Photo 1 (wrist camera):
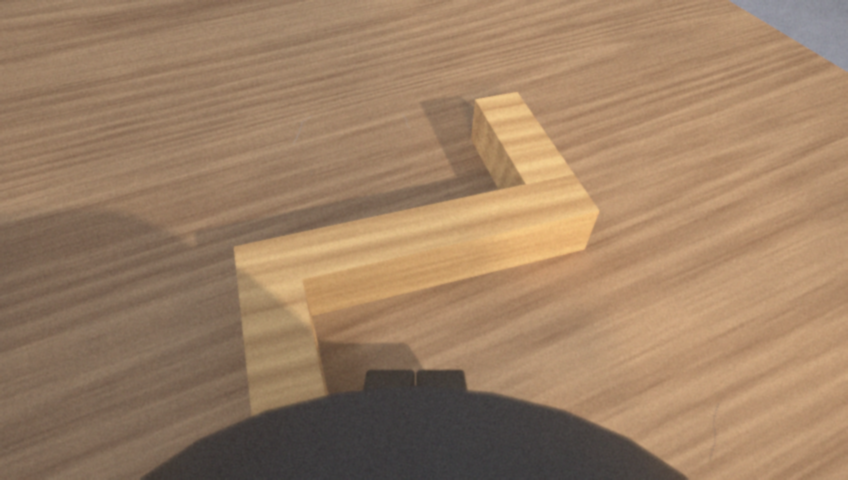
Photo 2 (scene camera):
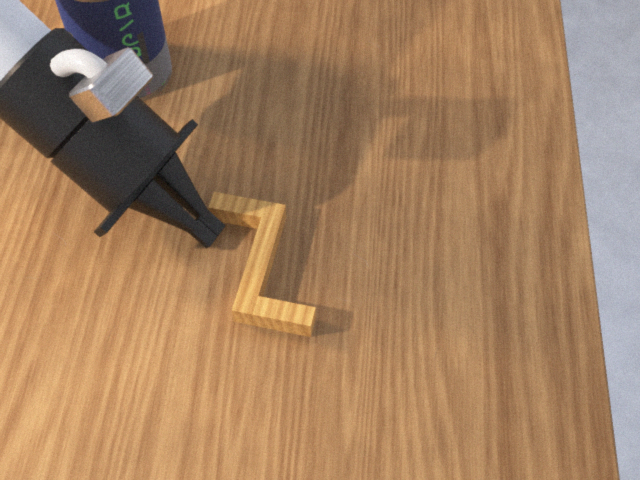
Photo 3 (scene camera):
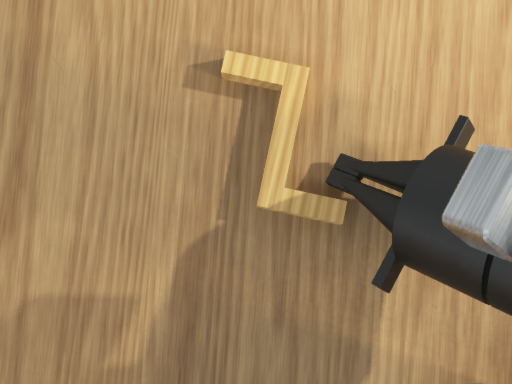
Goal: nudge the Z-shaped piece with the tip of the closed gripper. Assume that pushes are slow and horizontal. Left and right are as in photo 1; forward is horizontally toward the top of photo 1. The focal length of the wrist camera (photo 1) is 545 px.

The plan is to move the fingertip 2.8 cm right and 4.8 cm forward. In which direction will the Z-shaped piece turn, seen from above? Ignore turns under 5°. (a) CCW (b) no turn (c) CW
a
